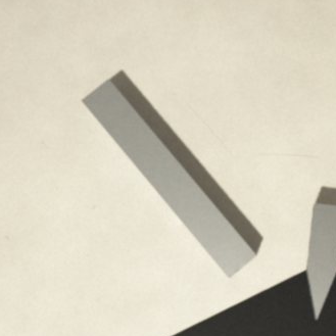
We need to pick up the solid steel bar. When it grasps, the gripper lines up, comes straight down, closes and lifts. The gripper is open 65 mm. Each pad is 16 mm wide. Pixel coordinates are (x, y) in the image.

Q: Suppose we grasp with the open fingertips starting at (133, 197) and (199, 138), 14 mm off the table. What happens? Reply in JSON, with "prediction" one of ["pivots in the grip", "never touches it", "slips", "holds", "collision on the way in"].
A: {"prediction": "holds"}
